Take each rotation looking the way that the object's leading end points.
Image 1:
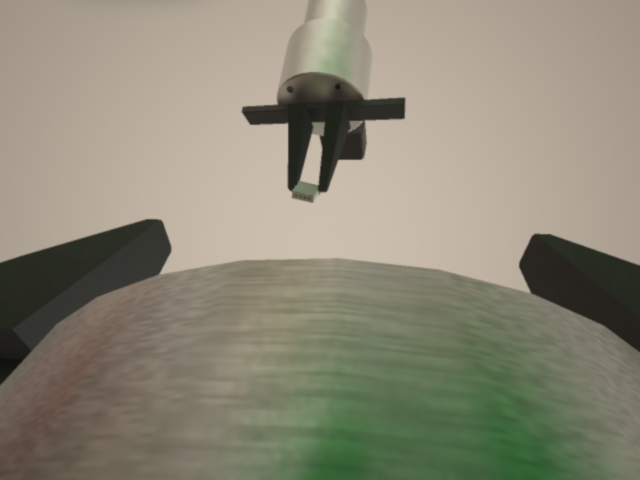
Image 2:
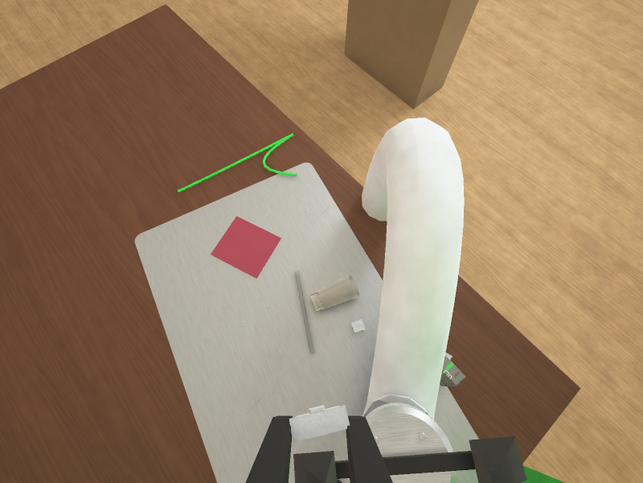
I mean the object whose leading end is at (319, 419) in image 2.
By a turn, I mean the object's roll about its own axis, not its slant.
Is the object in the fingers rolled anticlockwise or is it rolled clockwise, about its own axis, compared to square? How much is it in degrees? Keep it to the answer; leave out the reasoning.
13° anticlockwise
